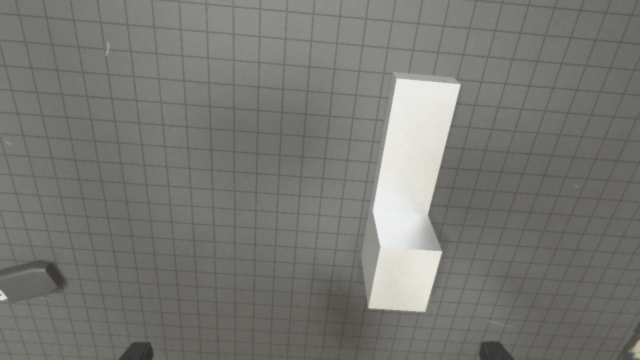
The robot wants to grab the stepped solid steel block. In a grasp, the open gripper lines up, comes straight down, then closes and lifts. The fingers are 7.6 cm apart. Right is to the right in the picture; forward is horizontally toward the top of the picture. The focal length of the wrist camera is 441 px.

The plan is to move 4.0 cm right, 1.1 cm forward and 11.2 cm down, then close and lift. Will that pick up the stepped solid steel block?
No
